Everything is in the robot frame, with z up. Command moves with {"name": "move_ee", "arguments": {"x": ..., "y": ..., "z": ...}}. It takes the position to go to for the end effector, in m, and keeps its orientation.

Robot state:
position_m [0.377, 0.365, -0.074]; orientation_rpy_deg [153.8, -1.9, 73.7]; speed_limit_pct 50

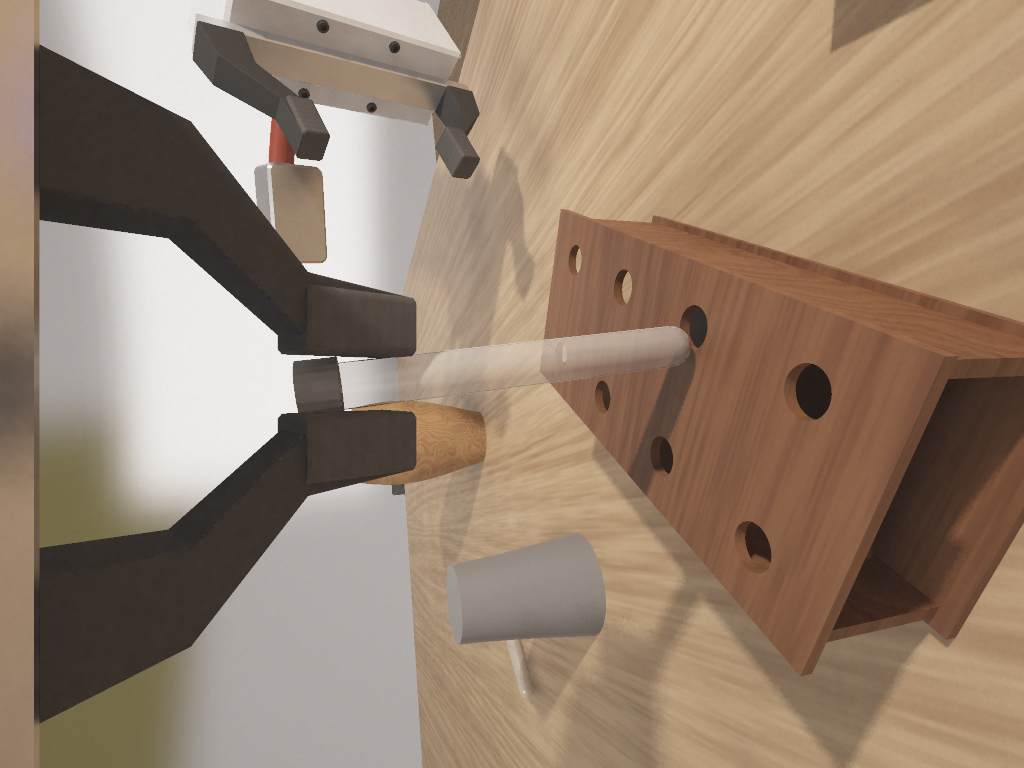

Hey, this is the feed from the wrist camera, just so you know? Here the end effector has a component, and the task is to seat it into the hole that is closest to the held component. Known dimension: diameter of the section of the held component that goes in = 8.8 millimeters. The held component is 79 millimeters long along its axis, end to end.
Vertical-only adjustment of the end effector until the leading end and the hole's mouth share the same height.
{"name": "move_ee", "arguments": {"x": 0.377, "y": 0.365, "z": -0.075}}
